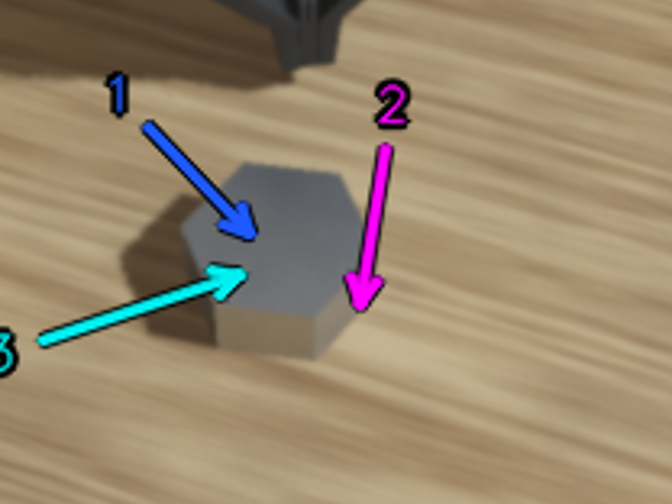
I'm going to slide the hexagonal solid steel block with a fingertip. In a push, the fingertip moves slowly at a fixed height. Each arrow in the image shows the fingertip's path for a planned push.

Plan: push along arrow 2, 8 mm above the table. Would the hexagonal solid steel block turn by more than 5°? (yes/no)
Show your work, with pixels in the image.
The push goes from (385, 148) to (360, 304).
In the image, it goes mostly down.
The center of mass is at (279, 260).
The push's line passes right of the center of mass.
Pushing down, right of the center of mass, turns it clockwise.
Answer: yes
